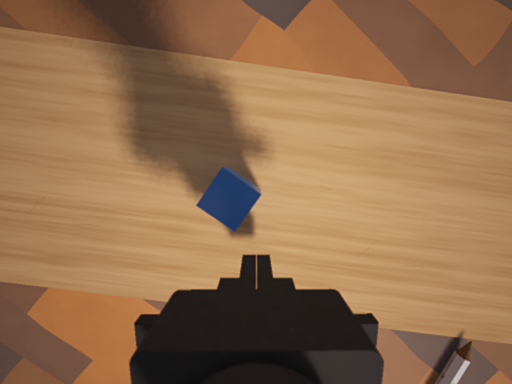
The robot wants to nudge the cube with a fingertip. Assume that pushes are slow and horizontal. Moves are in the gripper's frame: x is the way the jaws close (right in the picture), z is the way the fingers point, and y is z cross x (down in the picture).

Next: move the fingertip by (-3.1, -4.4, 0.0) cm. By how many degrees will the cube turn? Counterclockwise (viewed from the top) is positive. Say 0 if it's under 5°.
-39
